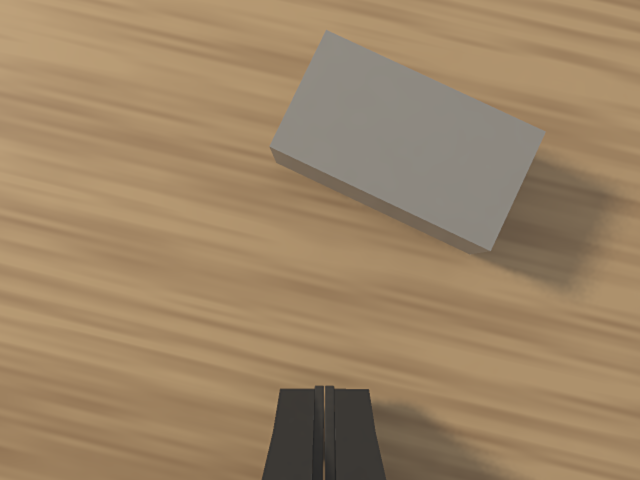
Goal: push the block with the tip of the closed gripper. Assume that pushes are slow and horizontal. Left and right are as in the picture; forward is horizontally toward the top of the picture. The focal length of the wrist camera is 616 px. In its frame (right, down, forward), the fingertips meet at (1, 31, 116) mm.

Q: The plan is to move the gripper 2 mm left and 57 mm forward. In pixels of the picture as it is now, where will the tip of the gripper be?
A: (312, 109)

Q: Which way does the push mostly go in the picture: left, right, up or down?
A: up

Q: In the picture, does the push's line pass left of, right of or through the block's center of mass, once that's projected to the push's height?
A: Left of it

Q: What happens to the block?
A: It slides, and turns clockwise by about 40° (seen from above).
